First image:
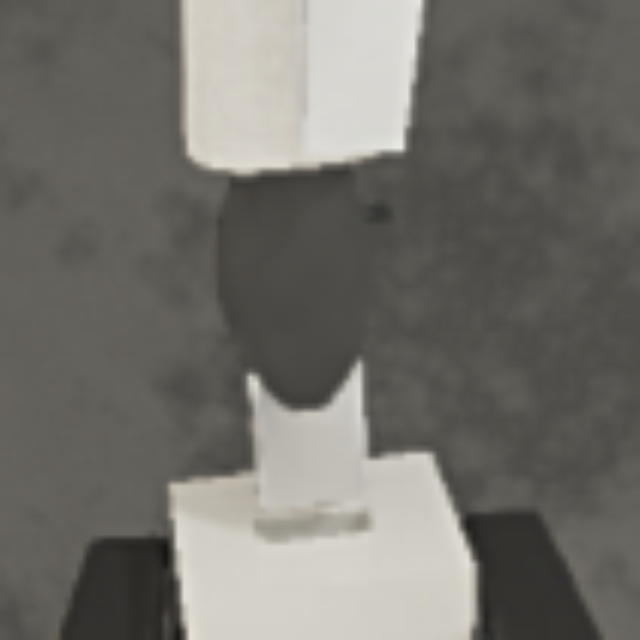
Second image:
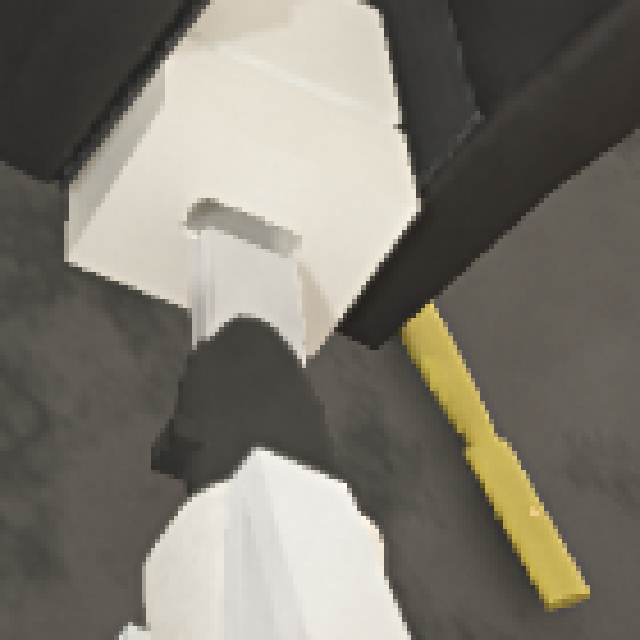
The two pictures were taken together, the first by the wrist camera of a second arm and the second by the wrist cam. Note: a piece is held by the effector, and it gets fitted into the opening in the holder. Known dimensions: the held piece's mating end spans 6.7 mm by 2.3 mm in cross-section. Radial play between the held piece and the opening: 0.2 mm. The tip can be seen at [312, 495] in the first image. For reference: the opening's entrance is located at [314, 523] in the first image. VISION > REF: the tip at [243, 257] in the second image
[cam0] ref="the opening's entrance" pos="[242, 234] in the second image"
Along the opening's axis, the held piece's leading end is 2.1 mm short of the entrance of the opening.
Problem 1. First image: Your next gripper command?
It's lined up and straight, so guide it straight in.
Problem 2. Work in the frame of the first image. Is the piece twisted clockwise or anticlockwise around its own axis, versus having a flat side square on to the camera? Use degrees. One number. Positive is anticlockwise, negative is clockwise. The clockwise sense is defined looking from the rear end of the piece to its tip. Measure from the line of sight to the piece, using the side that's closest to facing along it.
6
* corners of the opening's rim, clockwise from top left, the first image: [256, 518], [365, 504], [373, 528], [261, 543]
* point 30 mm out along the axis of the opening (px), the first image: [283, 62]
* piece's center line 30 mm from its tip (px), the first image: [280, 23]
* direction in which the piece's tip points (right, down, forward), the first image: [0.04, 0.88, 0.47]
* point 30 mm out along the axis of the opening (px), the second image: [271, 630]
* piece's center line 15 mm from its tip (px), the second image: [255, 438]
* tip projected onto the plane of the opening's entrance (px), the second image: [241, 234]
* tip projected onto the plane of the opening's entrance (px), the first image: [314, 523]
